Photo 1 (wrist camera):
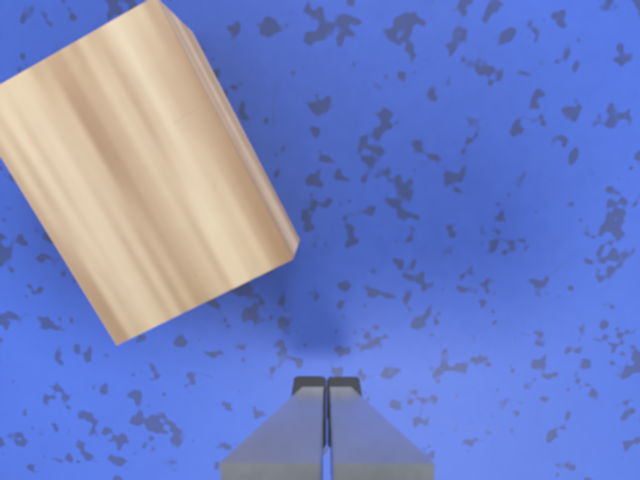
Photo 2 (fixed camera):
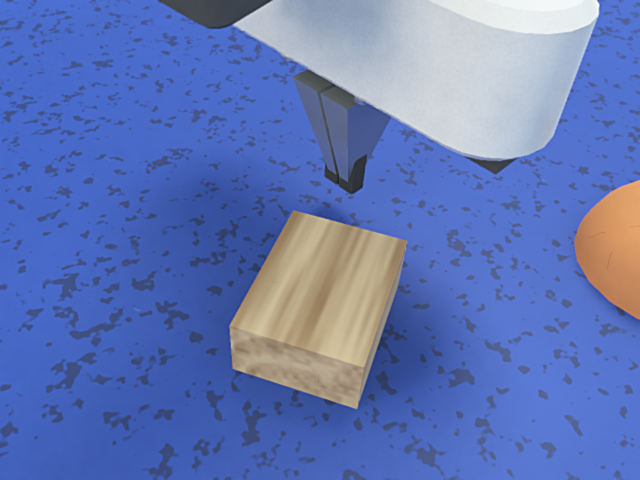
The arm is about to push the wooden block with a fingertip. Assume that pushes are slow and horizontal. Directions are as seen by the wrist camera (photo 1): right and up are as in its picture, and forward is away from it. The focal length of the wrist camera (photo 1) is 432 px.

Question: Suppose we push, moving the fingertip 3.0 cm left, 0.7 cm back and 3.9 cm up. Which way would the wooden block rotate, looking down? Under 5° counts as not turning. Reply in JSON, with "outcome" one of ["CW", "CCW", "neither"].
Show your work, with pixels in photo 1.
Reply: The push goes from (326, 389) to (193, 224).
In photo 1, it goes mostly up.
The center of mass is at (156, 180).
The push's line passes through the center of mass.
Pushing up, through the center of mass, slides it with almost no turn.
Answer: {"outcome": "neither"}

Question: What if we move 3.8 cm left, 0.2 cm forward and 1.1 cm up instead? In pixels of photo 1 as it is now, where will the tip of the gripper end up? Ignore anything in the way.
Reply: (167, 340)

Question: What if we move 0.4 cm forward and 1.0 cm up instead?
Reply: (326, 343)

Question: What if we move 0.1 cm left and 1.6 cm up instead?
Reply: (320, 320)
